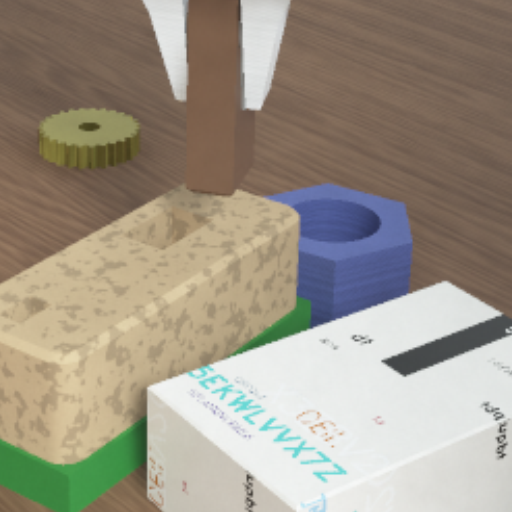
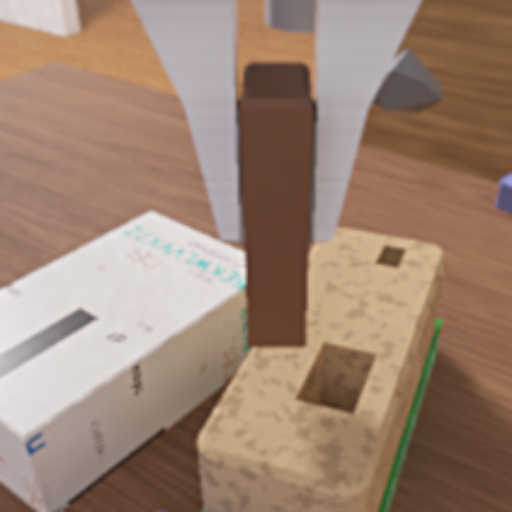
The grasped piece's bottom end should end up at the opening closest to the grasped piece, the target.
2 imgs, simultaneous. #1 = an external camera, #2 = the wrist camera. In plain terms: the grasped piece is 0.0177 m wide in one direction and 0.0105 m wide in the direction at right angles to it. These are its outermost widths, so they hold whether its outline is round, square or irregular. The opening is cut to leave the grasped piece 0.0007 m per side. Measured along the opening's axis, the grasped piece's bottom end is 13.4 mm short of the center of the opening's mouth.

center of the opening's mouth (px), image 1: [167, 227]
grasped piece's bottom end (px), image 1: [220, 180]
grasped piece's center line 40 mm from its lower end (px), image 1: [224, 6]
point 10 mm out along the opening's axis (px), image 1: [167, 187]
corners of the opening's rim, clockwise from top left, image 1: [120, 235], [172, 206], [213, 220], [162, 250]
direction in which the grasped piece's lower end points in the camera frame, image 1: [-0.02, 0.92, 0.40]
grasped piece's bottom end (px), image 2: [277, 322]
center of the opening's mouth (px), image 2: [337, 376]
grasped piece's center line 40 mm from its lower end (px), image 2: [276, 116]
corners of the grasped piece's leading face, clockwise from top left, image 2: [256, 298], [297, 298], [299, 348], [254, 348]
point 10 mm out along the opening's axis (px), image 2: [340, 336]
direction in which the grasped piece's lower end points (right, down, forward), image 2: [0.00, 0.77, 0.63]
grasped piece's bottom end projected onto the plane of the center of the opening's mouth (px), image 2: [277, 375]
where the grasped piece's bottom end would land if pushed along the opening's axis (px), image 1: [219, 235]
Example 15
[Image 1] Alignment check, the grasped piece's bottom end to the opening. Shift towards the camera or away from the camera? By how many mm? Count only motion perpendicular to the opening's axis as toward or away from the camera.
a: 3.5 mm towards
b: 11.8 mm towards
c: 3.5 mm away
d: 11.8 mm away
c
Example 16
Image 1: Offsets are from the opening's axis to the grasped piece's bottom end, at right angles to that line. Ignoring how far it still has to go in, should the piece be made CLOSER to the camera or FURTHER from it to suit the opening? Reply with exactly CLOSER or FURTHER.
FURTHER
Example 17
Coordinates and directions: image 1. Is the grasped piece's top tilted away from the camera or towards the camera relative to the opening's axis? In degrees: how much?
0.0 degrees
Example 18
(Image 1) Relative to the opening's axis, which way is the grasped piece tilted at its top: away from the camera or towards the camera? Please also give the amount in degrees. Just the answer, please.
0.0 degrees
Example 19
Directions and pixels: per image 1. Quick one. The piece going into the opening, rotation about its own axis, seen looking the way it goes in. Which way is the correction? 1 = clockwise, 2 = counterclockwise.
1
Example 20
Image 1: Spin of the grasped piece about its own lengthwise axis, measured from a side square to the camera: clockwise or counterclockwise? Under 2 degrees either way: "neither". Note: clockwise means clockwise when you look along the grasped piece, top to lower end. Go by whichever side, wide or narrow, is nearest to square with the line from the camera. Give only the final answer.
clockwise
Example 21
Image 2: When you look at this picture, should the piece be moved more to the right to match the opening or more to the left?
right
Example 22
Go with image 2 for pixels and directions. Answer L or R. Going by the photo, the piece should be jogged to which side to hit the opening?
R
